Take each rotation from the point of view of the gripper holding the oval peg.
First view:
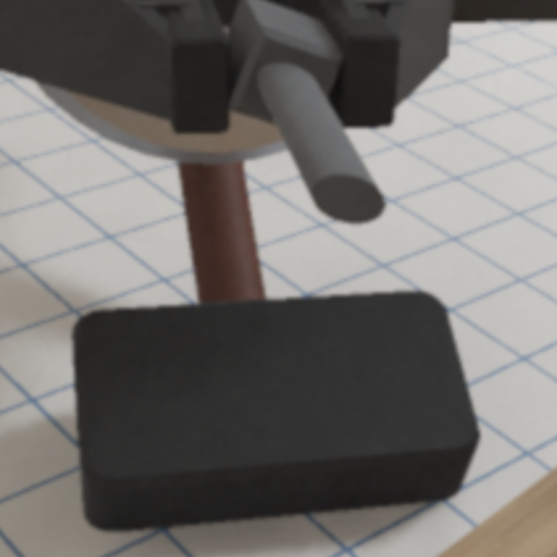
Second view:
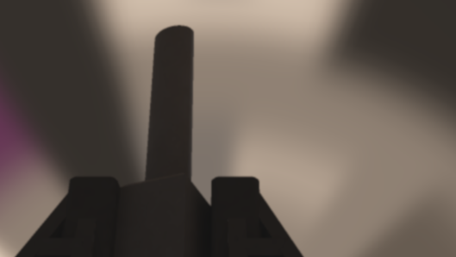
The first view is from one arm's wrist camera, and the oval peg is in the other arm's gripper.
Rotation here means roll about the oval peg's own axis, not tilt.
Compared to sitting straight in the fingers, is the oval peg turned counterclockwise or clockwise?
Counterclockwise
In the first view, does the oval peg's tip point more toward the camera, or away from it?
Toward
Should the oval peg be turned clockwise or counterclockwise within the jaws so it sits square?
Clockwise
